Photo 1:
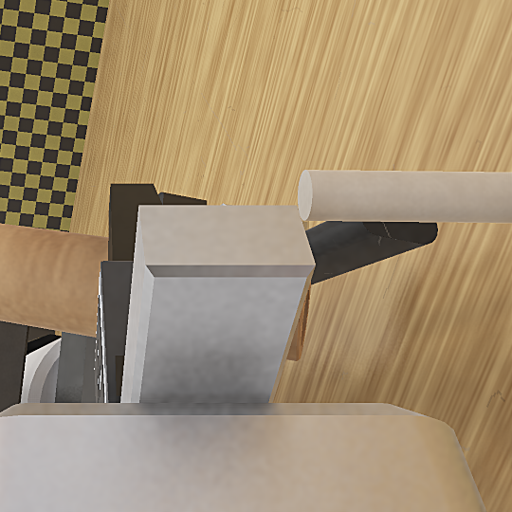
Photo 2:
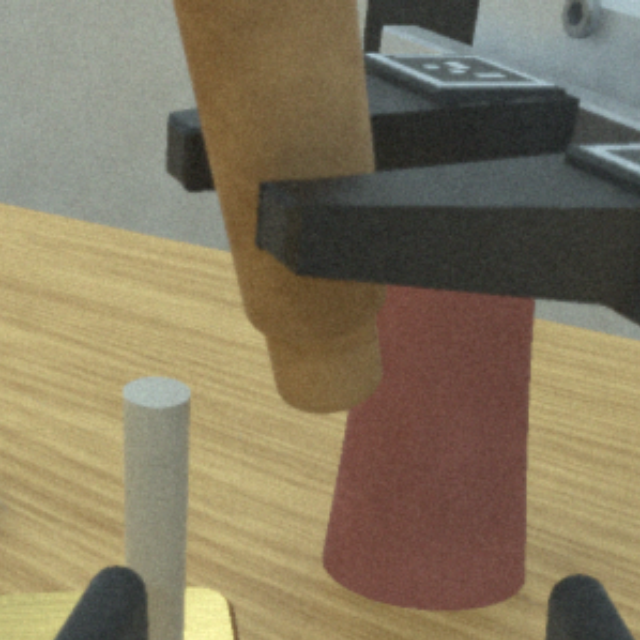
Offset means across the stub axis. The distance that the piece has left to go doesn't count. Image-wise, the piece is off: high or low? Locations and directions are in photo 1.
Low

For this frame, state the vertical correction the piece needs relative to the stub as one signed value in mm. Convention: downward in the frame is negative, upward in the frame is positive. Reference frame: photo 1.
+16 mm

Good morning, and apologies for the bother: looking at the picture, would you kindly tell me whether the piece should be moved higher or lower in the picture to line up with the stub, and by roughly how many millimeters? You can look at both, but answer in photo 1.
Higher, by 16 mm

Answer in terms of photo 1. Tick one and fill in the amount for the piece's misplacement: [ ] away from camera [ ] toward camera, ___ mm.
Toward camera, 7 mm

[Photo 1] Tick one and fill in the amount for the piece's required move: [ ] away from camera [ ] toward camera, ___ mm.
Away from camera, 7 mm

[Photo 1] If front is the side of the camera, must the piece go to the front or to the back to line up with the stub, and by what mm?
To the back, 7 mm.

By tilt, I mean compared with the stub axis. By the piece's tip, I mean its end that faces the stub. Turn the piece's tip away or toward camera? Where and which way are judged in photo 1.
away

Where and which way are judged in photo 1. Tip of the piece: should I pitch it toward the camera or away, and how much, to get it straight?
Away, 20°

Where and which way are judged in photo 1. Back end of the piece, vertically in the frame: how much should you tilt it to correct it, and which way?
7°, down
